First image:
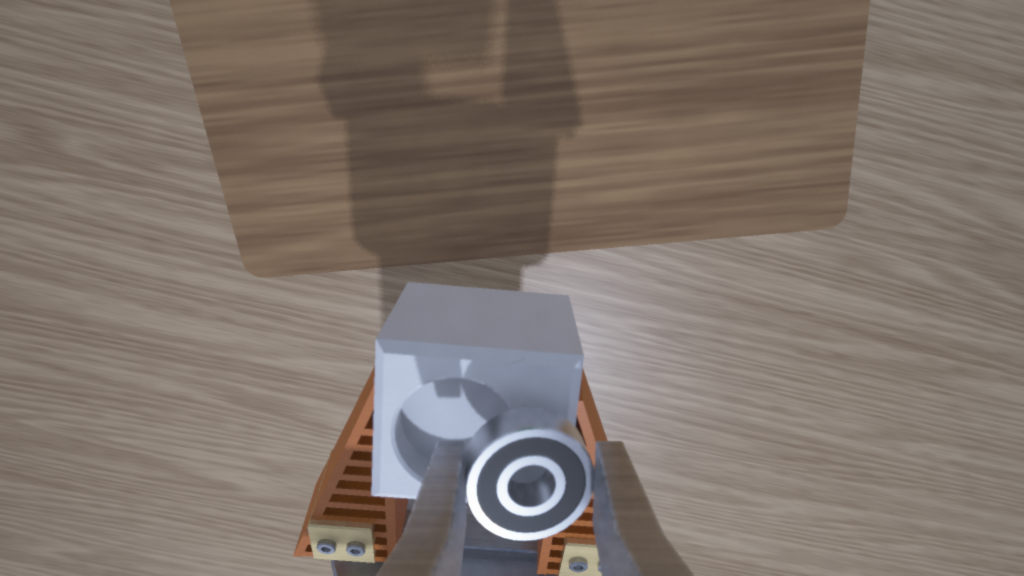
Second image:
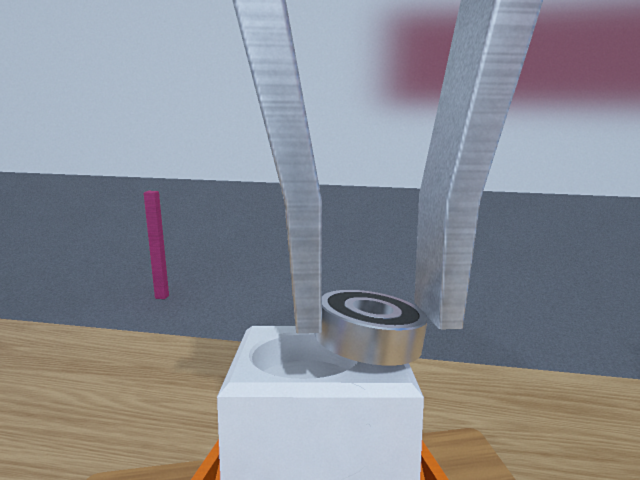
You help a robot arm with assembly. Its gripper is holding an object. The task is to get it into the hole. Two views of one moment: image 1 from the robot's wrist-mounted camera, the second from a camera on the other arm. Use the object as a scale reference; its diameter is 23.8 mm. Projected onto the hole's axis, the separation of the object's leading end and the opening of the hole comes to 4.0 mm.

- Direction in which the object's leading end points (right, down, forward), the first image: [-0.13, -0.30, 0.94]
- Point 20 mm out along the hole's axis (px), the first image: (444, 496)
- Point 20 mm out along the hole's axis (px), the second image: (305, 266)
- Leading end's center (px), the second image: (367, 339)
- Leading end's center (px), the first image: (525, 462)
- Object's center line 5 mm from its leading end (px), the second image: (371, 318)
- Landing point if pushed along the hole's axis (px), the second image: (367, 356)
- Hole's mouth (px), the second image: (305, 352)
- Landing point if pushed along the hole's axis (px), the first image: (525, 451)
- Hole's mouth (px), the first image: (455, 435)
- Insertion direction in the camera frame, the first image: [0.00, -0.28, 0.96]
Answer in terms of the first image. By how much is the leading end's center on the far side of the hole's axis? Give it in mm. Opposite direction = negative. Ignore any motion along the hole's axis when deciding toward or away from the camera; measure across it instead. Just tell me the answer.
+2
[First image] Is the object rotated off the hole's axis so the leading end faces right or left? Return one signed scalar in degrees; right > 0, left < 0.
-7.6
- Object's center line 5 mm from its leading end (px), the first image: (529, 477)
